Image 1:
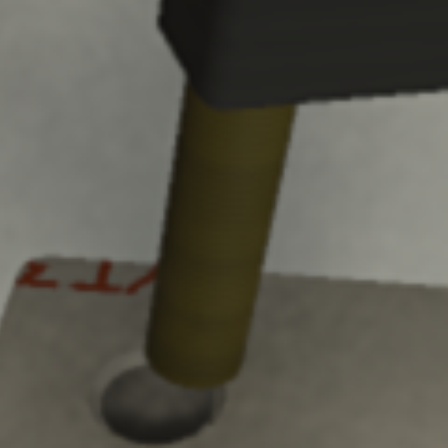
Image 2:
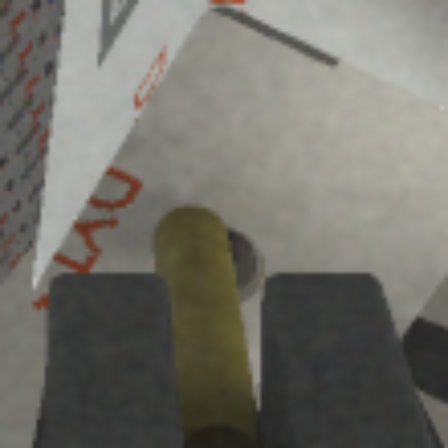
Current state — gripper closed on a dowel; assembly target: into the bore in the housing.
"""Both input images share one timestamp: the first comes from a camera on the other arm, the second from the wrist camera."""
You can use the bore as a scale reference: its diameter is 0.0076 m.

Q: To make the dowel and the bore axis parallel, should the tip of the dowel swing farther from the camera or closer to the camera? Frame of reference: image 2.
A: closer
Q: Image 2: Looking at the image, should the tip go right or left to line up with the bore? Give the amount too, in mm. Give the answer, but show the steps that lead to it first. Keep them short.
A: Tip at (190, 240), bore at (214, 267)
Gap along the axis ≈ 0.7 mm
Pushed straight in, it lands at (190, 236)
Its miss has a component of 23.4 px left
Scale that way ≈ 11.3 px/mm
Offset = 23.4 / 11.3 = 2.1 mm
Answer: 2.1 mm right
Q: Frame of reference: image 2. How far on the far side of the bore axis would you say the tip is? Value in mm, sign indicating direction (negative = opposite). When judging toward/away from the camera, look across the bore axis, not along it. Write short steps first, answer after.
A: Image 2: tip at (190, 240), bore at (214, 267)
Image 1: tip at (193, 353), bore at (157, 394)
Let g be the gap along the axis, d the offset away from image 2's camera, and s the offset to the right in image 2
s ≈ -2.1 mm
In image 2 it looks -2.4 mm out along the axis: 0.59 g + 0.81 d + 0.01 s = -2.4
In image 1 it looks 2.6 mm out along the axis: 0.71 g - 0.22 d - 0.67 s = 2.6
Solving: g = 0.6 mm, d = -3.4 mm
Answer: -3.4
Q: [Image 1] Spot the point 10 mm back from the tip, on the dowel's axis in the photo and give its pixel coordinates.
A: (214, 237)
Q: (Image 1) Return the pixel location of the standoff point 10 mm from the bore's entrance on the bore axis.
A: (151, 278)
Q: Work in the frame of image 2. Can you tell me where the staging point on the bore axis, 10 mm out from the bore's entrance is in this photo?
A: (217, 339)
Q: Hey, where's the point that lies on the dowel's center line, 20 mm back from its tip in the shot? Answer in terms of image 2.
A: (205, 359)
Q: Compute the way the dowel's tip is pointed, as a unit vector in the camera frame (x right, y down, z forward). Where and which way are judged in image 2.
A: [0.00, -0.23, 0.97]
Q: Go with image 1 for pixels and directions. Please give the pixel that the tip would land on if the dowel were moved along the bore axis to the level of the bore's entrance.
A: (194, 360)
